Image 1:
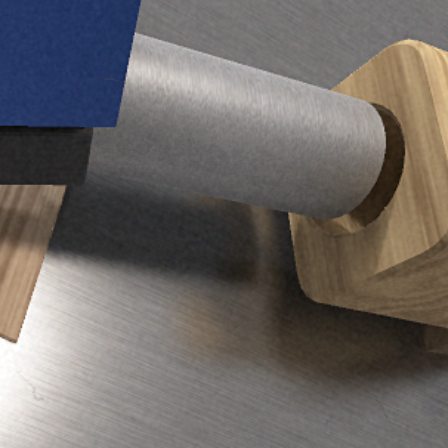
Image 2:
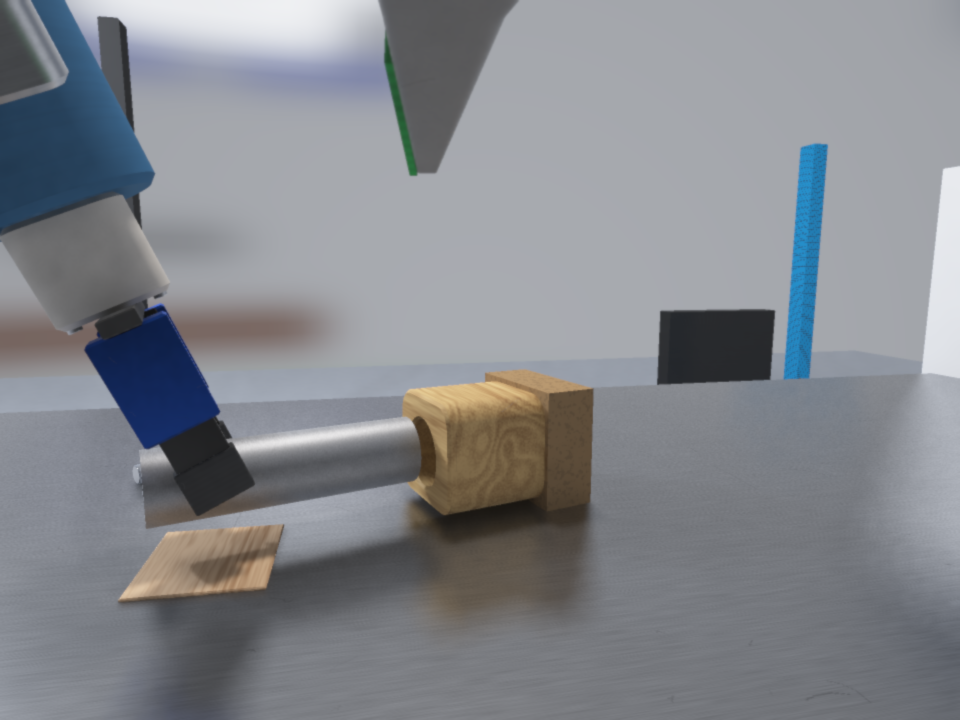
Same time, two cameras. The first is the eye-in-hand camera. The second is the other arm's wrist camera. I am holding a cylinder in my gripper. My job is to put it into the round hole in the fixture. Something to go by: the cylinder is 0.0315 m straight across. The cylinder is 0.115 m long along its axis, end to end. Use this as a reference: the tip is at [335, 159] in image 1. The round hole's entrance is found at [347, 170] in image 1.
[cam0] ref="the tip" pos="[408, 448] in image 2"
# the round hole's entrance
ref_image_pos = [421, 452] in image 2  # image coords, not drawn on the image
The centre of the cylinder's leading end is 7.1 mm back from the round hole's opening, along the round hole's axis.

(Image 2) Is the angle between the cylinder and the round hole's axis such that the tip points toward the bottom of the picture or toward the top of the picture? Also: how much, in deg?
1° up
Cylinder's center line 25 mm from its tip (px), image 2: [358, 456]
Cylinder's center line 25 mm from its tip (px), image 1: [257, 139]
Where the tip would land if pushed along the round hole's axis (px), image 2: [421, 447]
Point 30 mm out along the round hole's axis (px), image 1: [256, 144]
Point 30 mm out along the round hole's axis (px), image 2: [362, 461]
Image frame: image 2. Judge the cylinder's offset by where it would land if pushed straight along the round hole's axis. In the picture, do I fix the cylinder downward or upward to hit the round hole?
Fix it downward in the picture.
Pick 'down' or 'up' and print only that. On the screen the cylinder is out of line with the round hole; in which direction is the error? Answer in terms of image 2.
up
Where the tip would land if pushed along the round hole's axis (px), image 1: [356, 165]
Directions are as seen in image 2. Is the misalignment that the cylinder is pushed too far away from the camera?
No
